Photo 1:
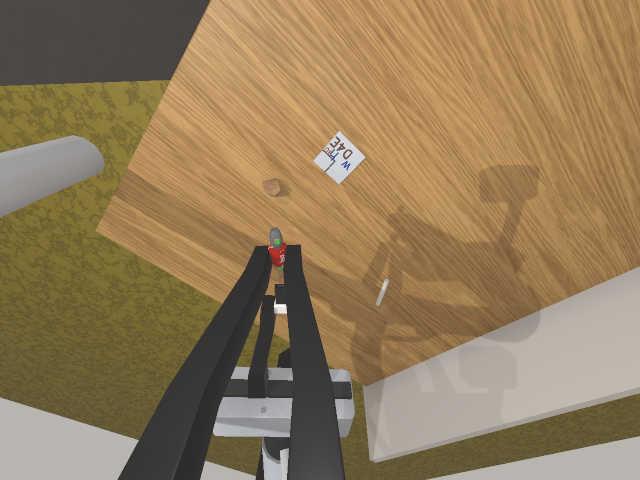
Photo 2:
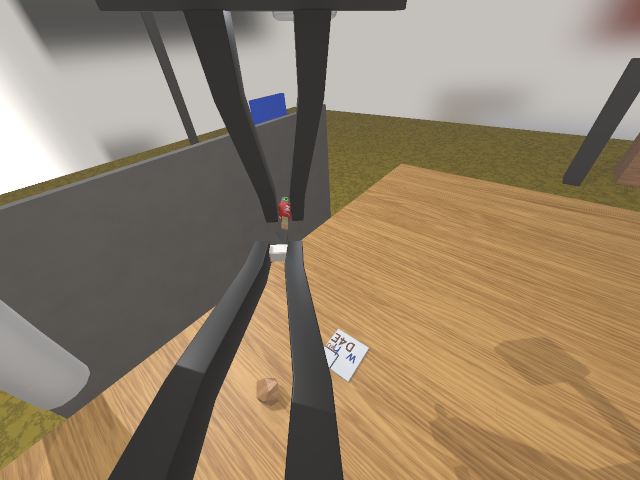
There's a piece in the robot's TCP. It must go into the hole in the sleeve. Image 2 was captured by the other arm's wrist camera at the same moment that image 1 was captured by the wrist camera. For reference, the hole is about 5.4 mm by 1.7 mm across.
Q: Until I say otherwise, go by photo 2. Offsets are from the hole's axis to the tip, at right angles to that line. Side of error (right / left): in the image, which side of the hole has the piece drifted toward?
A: Right

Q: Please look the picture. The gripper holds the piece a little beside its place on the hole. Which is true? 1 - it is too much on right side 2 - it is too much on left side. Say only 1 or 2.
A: 1

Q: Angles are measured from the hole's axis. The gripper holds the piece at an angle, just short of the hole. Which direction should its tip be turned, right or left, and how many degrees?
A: Left, 3.1 degrees

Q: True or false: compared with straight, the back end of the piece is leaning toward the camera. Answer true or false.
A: true

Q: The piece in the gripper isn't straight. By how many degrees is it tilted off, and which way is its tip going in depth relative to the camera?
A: 3.4°, tip away from the camera

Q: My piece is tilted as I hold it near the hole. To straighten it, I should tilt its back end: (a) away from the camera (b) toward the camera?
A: a
